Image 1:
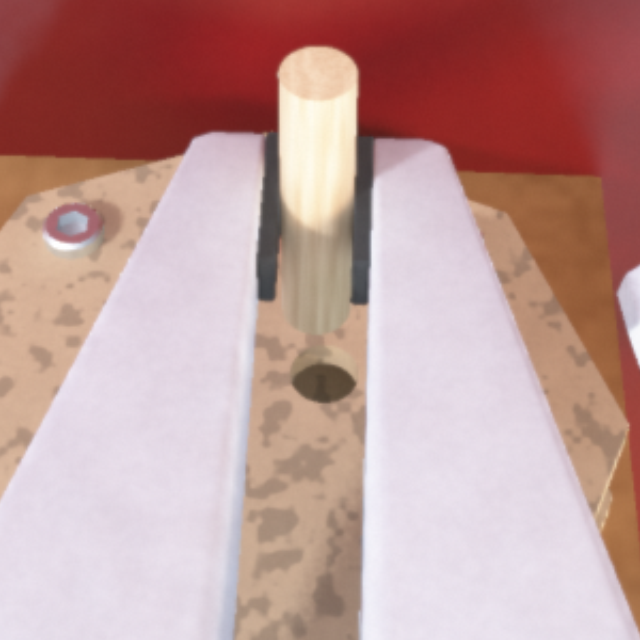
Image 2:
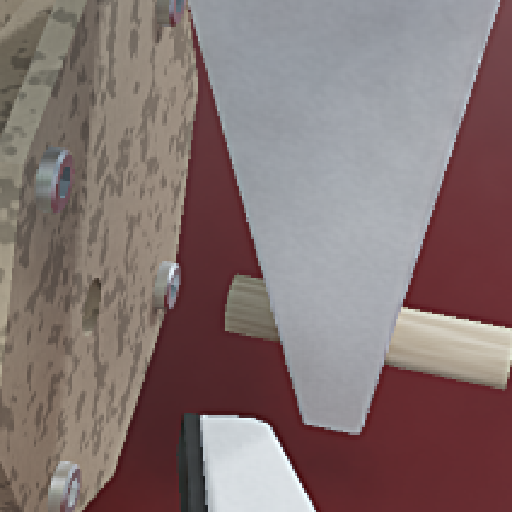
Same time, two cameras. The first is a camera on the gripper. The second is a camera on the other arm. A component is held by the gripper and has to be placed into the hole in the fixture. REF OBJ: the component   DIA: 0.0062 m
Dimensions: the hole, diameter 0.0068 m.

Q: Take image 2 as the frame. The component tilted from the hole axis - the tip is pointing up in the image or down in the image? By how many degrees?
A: up, 1 deg
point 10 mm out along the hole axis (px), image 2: (178,323)
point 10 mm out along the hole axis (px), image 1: (325,311)
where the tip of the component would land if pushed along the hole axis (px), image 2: (93,276)
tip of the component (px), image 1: (316,306)
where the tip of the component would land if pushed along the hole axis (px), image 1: (315,406)
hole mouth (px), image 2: (92,307)
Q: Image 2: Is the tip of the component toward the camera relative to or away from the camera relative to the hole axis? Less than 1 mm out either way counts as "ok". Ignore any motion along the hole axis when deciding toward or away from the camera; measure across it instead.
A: toward
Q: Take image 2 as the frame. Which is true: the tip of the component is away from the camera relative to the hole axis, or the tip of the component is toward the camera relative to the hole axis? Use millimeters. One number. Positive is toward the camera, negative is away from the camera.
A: 2
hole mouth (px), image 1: (324,373)
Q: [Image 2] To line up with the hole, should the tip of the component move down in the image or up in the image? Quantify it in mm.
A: down, 3 mm
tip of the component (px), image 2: (231,302)
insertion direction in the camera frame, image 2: [-0.93, -0.18, 0.33]
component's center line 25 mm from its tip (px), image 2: (468,351)
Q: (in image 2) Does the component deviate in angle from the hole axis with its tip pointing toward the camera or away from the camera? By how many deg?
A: toward, 1 deg
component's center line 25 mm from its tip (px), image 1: (317,111)
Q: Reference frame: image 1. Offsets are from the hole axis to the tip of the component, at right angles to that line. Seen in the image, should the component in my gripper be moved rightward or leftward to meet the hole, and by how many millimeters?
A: Rightward, 1 mm
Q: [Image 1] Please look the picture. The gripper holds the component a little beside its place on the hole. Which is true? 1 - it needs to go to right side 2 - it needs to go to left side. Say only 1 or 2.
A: 1
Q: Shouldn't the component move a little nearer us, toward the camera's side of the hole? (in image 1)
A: No
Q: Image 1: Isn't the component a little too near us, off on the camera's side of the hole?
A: Yes
